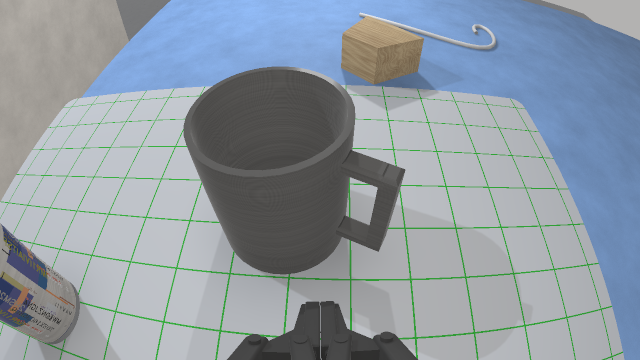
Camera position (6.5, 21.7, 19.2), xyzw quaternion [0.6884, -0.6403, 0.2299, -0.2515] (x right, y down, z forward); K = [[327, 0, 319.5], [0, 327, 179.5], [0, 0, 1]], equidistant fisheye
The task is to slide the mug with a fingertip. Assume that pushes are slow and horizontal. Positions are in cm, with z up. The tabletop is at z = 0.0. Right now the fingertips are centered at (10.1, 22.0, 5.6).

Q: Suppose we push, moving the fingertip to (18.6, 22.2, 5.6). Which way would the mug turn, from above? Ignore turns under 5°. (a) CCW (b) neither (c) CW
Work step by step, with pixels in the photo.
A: The push goes from (320, 323) to (327, 169).
In the photo, it goes mostly up.
The center of mass is at (287, 185). Projected to the push's height, it's at (284, 168).
The push's line passes right of the center of mass.
Pushing up, right of the center of mass, turns it counterclockwise.
Answer: a

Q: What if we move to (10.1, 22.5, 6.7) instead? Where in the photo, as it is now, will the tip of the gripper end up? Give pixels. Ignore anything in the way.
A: (306, 315)
